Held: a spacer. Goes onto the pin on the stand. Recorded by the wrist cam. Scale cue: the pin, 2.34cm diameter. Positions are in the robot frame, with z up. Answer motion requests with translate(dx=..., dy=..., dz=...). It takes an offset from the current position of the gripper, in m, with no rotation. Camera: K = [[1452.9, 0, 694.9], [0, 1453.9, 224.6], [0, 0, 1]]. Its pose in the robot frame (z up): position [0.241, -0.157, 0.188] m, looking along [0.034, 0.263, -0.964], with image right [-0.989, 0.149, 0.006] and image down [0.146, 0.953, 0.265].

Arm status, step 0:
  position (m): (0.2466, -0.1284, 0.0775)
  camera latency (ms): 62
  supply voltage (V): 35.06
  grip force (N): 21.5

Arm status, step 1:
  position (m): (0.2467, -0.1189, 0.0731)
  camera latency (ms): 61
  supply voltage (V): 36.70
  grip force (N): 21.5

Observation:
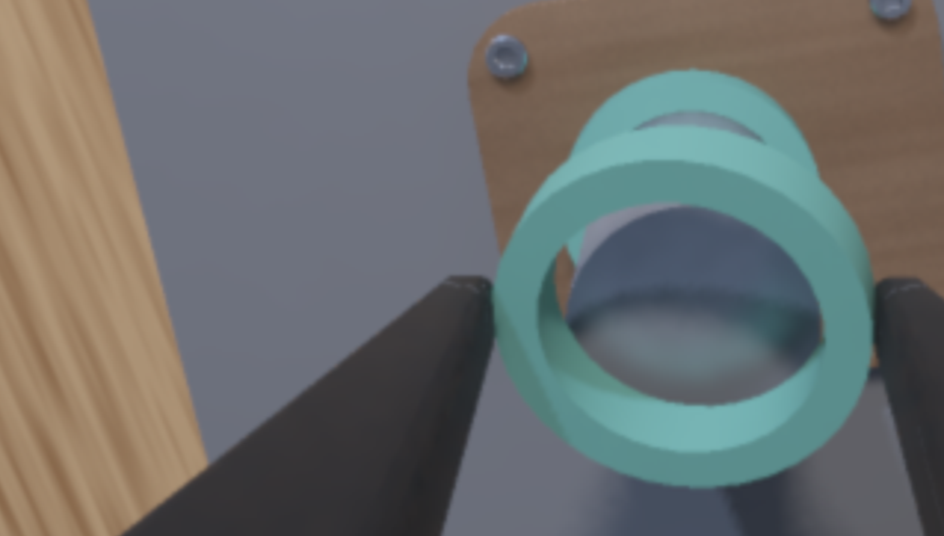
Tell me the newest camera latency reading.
61 ms
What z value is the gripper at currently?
0.0731 m
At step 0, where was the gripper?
(0.2466, -0.1284, 0.0775)
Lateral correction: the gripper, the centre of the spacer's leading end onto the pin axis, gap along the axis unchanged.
translate(dx=0.0007, dy=0.0057, dz=0.0000)
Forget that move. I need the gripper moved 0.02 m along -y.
translate(dx=0.0000, dy=-0.0200, dz=0.0000)
